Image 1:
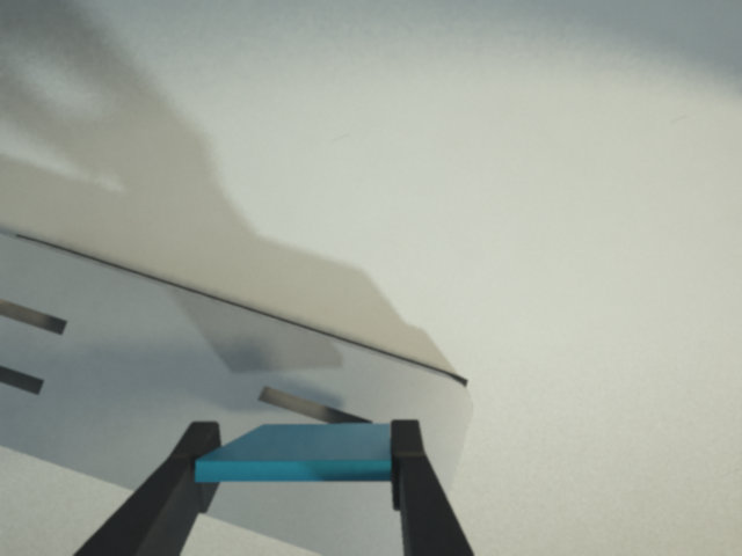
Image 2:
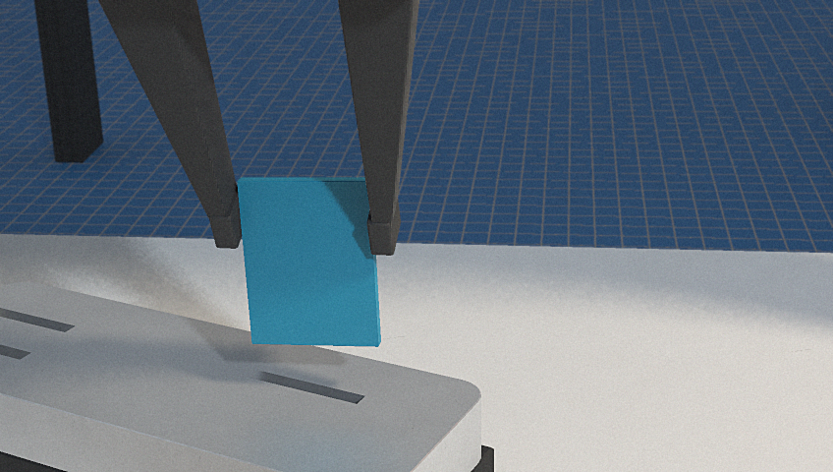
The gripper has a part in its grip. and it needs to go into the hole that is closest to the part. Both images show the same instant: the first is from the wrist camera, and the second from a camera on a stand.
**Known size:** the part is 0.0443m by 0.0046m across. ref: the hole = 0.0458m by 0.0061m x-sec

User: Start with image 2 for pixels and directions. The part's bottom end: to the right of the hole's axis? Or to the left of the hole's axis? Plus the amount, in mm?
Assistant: 5 mm right
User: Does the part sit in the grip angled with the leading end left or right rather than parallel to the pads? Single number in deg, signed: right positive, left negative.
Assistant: 2
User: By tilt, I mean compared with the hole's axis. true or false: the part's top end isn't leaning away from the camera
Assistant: false
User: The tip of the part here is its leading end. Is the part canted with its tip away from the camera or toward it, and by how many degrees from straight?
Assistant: Tip toward the camera, 4°
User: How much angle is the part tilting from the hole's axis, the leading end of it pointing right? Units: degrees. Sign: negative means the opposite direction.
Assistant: 1
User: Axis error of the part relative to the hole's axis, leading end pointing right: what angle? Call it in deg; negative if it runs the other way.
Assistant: 1
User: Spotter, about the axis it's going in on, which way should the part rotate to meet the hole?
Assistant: Clockwise
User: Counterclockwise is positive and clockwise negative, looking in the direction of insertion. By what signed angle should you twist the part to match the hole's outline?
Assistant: -18°
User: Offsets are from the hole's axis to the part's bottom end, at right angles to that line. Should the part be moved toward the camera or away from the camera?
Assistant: away from the camera
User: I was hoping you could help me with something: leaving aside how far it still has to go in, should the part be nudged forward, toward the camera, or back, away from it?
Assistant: back
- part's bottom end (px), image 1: (326, 430)
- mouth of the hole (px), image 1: (315, 410)
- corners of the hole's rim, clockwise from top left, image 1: (262, 384), (373, 421), (368, 436), (257, 400)
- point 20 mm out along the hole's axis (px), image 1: (308, 420)
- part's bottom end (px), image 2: (316, 343)
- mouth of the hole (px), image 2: (304, 386)
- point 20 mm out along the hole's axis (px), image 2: (301, 334)
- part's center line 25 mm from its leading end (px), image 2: (311, 274)
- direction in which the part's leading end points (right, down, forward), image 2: [0.05, 0.95, 0.32]
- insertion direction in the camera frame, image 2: [0.02, 0.92, 0.38]
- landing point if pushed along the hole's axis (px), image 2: (319, 392)
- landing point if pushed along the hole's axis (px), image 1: (330, 419)
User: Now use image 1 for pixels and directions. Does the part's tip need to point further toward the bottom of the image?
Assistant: No
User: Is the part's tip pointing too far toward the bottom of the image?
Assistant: Yes
